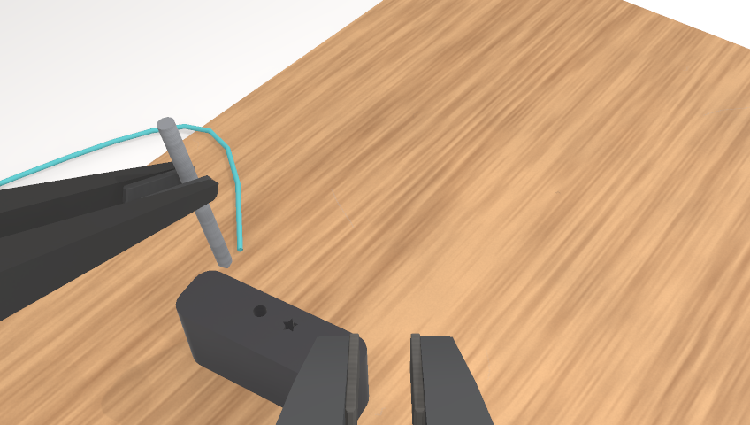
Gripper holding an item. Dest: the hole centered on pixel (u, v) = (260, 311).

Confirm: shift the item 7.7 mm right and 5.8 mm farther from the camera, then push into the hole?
No. Tilt the item's tail end 6 degrees right, pivoting on its lower end. Then make that move, and guide it straight in.
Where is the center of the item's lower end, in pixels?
(227, 266)
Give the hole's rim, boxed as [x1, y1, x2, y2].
[252, 305, 267, 316]
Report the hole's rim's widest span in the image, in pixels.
14 px
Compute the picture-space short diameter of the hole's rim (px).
11 px
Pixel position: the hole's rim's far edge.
(258, 305)
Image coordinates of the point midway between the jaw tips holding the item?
(201, 178)
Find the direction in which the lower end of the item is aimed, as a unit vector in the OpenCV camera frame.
[0.11, 0.65, 0.76]
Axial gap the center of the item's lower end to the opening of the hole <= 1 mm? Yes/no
no
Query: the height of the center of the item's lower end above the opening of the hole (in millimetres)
37.1 mm
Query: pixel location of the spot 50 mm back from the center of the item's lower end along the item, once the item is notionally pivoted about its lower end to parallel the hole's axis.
(200, 160)
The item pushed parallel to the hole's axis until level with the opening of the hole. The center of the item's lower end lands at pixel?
(242, 328)
